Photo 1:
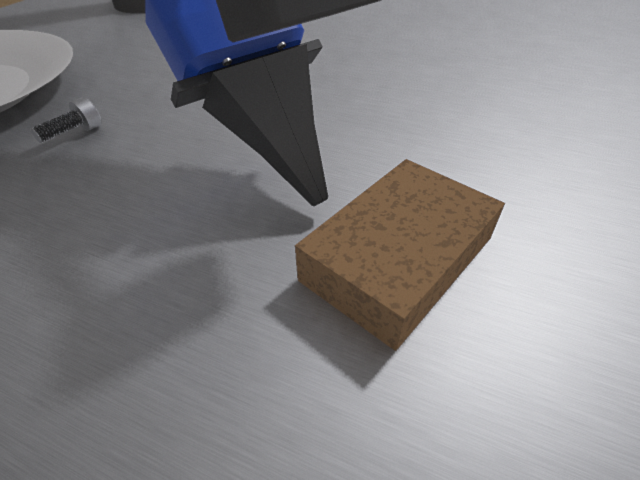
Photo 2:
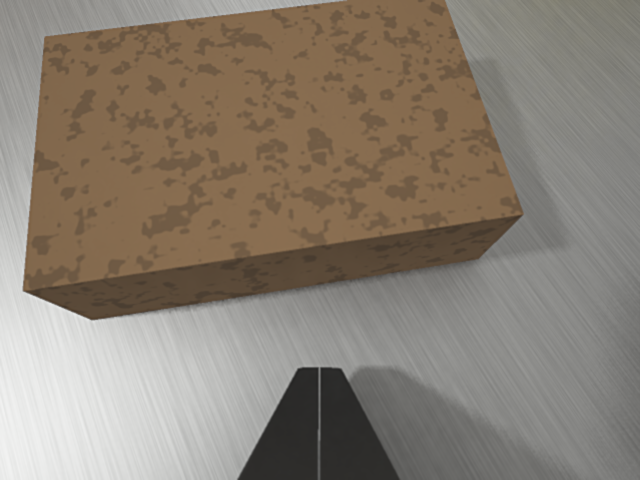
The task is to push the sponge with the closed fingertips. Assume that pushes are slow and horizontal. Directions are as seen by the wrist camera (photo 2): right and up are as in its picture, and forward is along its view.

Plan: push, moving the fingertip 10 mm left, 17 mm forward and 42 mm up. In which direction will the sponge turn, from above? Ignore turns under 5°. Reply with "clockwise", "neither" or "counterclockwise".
neither
